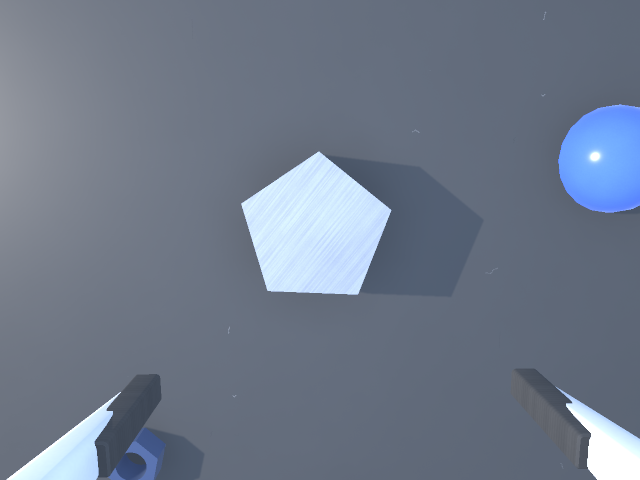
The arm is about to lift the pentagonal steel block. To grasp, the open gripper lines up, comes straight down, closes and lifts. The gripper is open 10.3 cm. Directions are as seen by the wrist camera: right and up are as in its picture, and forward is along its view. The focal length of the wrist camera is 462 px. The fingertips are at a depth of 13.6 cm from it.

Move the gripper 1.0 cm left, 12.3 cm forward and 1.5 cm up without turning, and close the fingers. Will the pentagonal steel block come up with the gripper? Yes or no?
No

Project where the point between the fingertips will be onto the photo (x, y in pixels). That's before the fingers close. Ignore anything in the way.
(311, 289)

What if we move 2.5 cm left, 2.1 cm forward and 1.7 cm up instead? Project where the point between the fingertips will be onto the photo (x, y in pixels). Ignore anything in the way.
(260, 315)

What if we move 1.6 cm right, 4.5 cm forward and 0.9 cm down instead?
(373, 370)
